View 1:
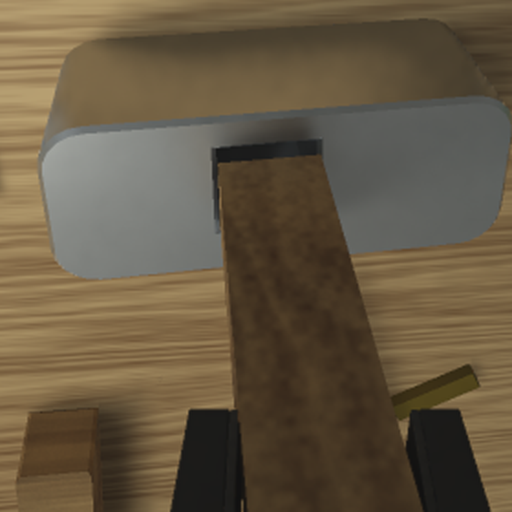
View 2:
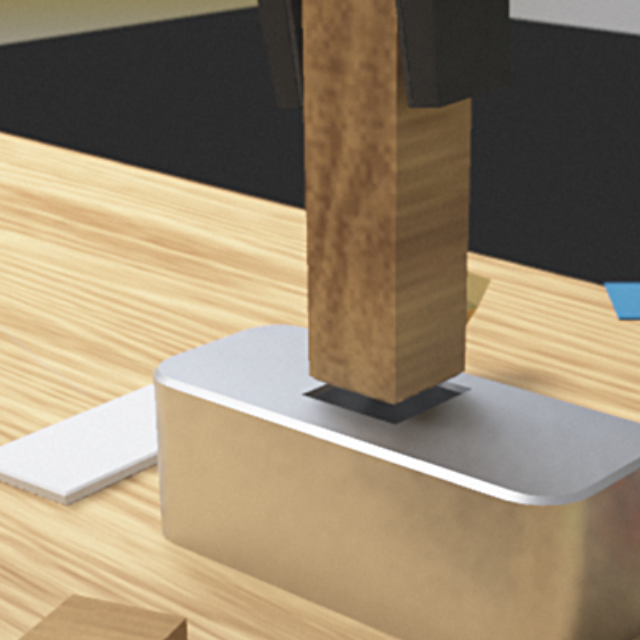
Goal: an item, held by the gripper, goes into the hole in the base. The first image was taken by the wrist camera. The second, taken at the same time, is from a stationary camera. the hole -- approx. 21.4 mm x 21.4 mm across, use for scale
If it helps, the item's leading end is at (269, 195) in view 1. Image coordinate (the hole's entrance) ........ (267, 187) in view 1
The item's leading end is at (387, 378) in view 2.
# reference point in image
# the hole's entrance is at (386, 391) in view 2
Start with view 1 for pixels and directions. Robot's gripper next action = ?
It's lined up and straight, so push it straight in.
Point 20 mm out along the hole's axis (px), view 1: (280, 259)
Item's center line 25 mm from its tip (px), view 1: (286, 292)
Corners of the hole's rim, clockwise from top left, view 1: (216, 151), (318, 142), (316, 220), (219, 230)
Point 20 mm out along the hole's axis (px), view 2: (386, 291)
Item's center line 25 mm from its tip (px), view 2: (387, 251)
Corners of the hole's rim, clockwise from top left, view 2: (307, 394), (379, 364), (465, 389), (394, 421)
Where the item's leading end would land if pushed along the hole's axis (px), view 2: (387, 391)
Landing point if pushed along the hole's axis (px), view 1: (268, 186)
